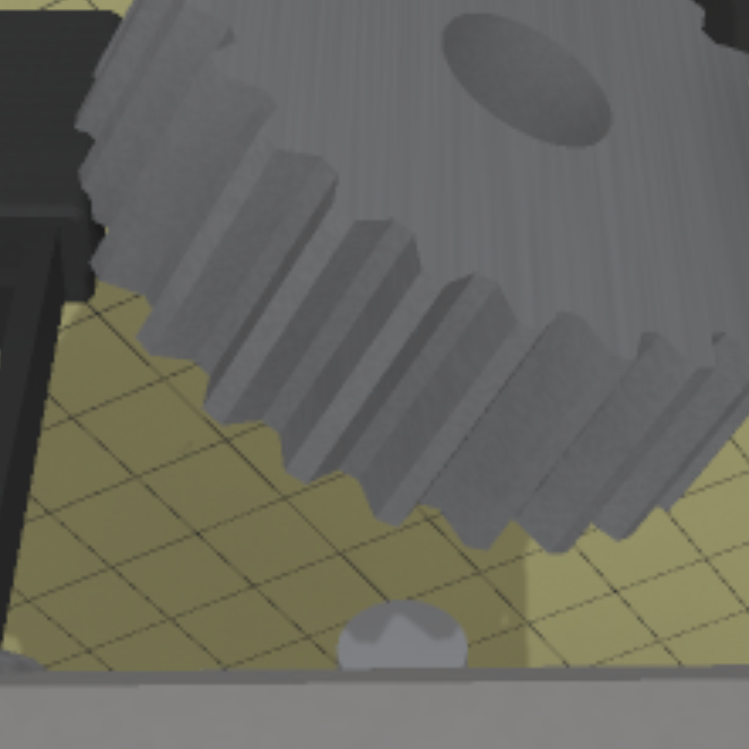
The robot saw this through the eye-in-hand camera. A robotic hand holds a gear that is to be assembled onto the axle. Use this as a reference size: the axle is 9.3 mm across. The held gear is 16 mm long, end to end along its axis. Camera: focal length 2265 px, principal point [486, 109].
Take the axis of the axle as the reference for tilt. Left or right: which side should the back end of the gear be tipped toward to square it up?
Left
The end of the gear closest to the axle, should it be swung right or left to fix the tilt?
It should be swung right.
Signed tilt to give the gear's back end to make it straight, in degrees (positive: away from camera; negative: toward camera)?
+3°
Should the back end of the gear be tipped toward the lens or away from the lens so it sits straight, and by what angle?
Away from the lens, 3°
